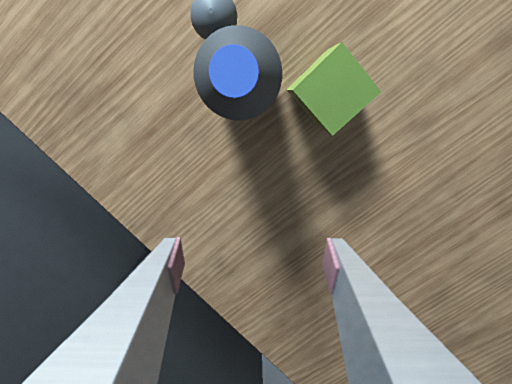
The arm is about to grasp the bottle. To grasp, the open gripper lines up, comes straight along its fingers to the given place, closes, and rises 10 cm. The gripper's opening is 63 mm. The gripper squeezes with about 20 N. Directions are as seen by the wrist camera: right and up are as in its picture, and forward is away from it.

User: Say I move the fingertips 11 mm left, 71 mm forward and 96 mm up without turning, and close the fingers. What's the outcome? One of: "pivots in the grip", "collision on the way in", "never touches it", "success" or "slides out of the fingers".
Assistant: success

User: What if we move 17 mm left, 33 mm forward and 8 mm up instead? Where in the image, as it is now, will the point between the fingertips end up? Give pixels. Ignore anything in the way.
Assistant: [223, 224]

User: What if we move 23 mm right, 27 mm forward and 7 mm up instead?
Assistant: [296, 228]
